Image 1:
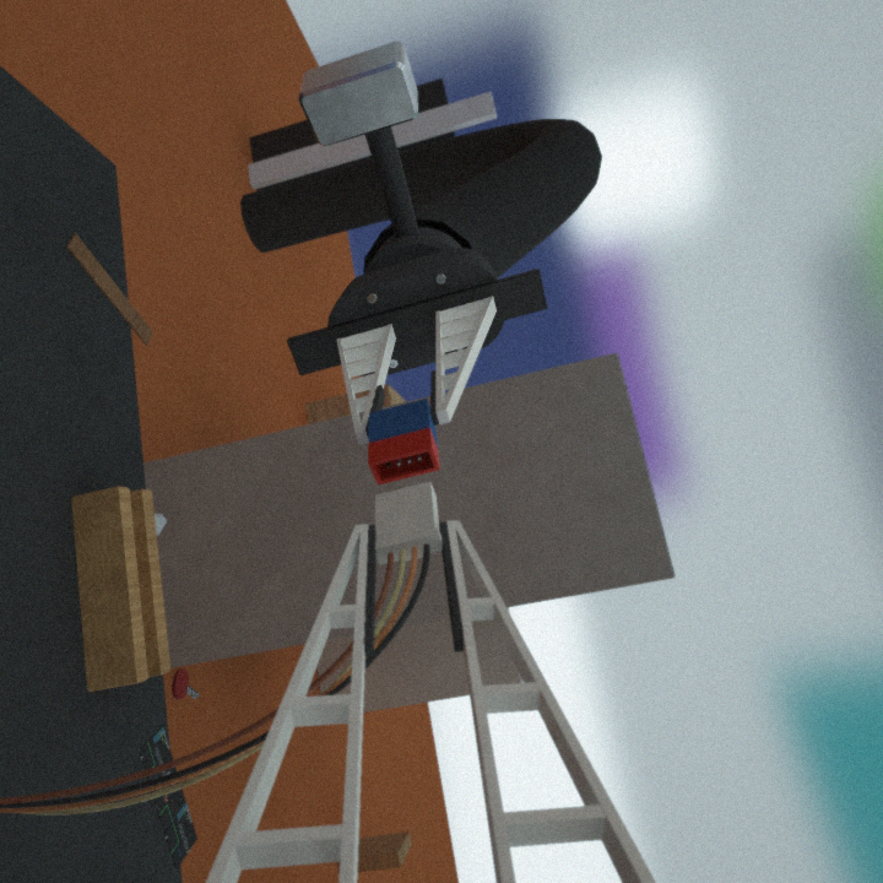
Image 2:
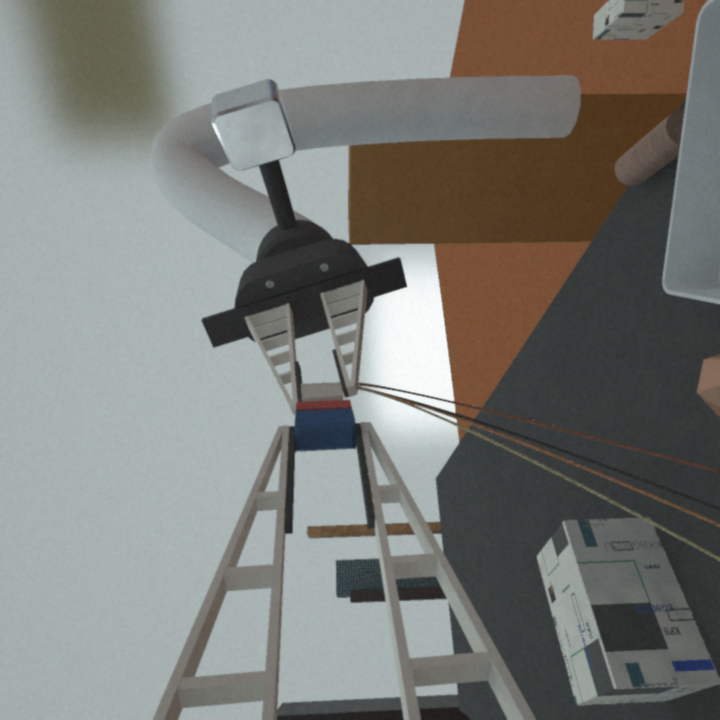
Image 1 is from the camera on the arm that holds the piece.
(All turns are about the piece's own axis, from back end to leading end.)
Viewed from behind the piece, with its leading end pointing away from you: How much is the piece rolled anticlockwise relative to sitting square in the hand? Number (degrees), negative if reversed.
16

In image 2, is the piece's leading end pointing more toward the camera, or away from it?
Toward

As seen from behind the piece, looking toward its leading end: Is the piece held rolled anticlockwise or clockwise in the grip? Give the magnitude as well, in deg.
16° anticlockwise

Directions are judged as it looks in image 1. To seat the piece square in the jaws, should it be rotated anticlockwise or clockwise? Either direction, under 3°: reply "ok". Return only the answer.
Clockwise
